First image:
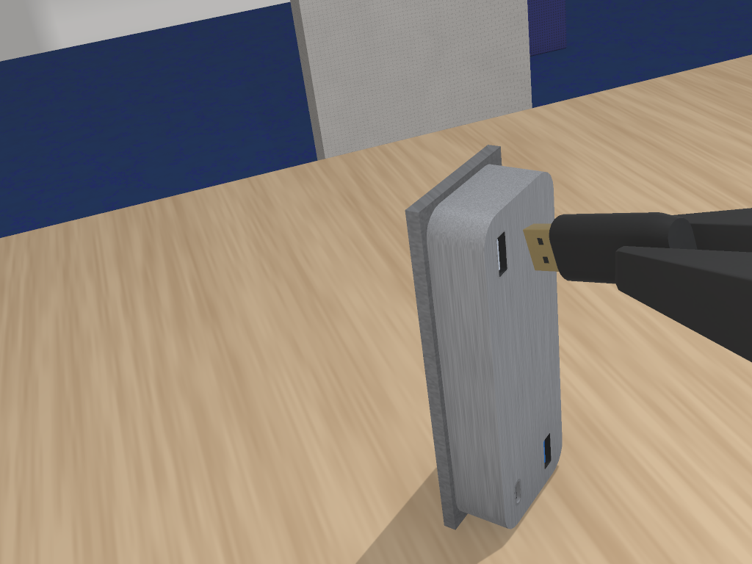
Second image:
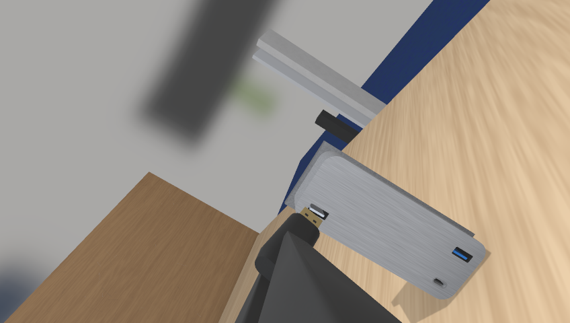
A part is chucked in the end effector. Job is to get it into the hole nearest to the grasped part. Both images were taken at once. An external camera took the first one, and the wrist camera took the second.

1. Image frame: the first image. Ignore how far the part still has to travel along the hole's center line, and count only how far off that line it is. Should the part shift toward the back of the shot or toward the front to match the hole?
Toward the back
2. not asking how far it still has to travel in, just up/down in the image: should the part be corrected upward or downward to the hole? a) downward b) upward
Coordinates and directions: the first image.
a
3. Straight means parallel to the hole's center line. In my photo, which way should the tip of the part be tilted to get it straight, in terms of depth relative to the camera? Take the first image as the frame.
Toward the camera
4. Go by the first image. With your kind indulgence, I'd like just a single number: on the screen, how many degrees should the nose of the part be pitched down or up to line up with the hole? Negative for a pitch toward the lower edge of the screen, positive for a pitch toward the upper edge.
+6°
